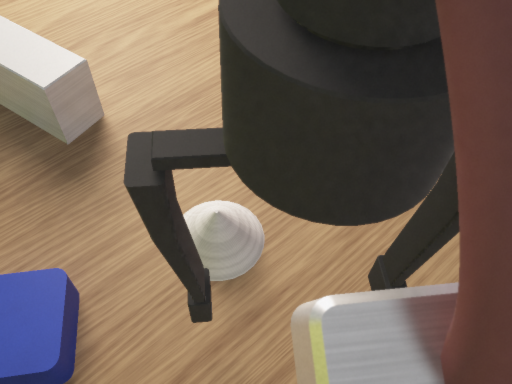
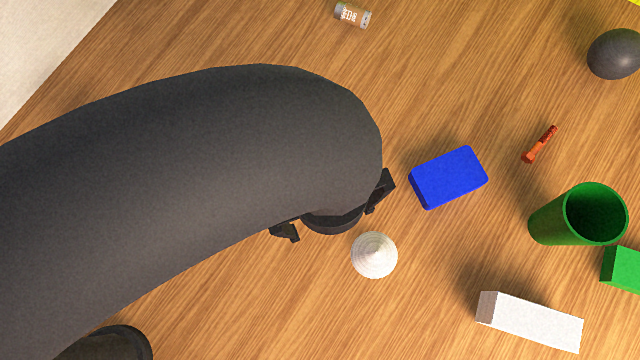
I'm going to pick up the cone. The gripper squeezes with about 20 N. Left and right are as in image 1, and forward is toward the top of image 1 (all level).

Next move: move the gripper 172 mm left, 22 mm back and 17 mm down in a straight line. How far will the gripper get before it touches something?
About 66 mm
